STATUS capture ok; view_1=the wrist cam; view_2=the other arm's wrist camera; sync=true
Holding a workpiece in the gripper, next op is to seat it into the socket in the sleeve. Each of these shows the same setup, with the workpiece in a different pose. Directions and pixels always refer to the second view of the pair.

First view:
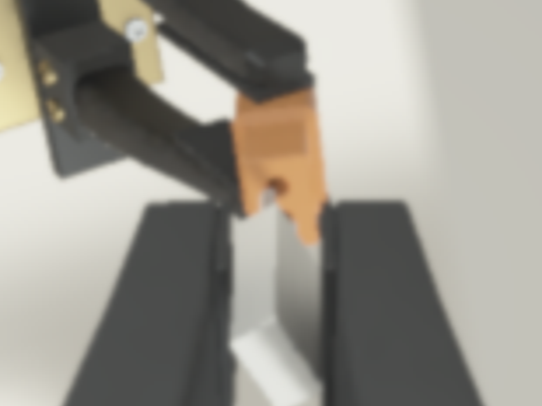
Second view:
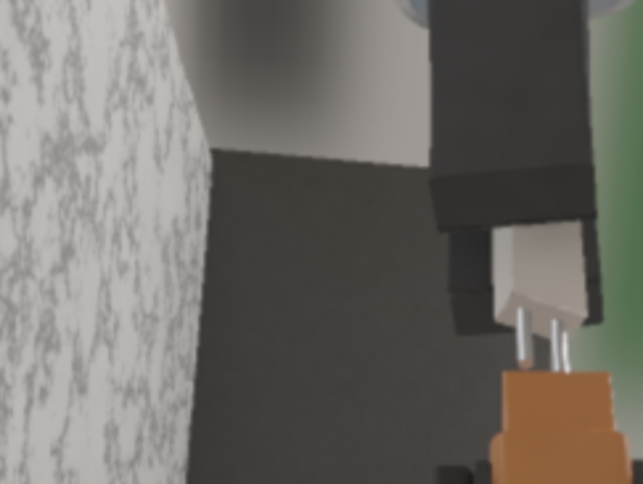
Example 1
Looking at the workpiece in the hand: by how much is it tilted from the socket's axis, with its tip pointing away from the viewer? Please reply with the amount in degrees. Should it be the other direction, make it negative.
0

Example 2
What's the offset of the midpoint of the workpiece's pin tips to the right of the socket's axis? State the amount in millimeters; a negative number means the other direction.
-1.5

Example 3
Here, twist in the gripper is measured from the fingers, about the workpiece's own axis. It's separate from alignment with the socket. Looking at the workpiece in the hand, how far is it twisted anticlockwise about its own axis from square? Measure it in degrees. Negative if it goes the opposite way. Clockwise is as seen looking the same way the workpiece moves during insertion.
30

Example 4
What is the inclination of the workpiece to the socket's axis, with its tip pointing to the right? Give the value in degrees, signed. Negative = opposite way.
0
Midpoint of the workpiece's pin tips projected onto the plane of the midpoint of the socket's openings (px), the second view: (544, 393)

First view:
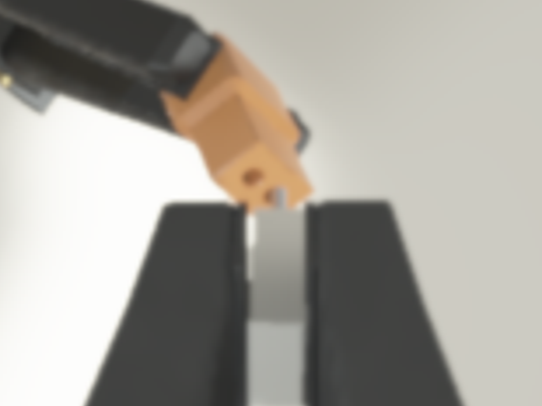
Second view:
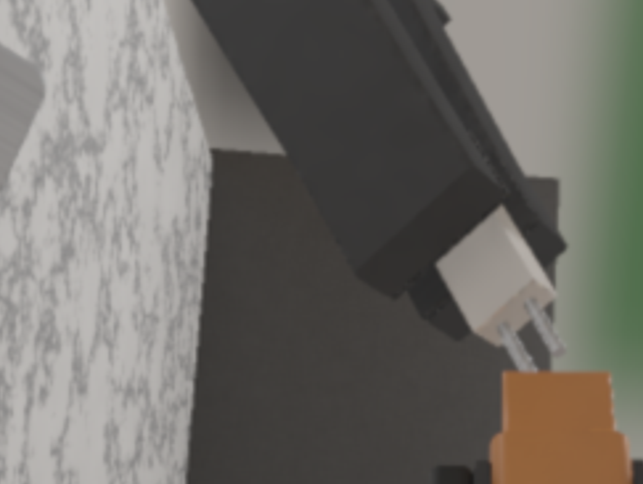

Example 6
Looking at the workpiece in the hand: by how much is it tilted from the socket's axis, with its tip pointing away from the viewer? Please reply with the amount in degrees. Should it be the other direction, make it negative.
7

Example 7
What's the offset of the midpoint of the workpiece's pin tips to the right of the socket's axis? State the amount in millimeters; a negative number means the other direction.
-1.1

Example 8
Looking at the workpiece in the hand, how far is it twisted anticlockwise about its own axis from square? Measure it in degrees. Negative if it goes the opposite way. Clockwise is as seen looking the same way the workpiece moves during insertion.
-1

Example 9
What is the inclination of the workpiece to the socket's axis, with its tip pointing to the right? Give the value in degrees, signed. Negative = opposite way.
22

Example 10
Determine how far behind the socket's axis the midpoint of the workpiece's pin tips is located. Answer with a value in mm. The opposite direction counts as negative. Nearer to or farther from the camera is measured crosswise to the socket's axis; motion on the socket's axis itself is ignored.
1.0
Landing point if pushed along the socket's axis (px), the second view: (547, 398)
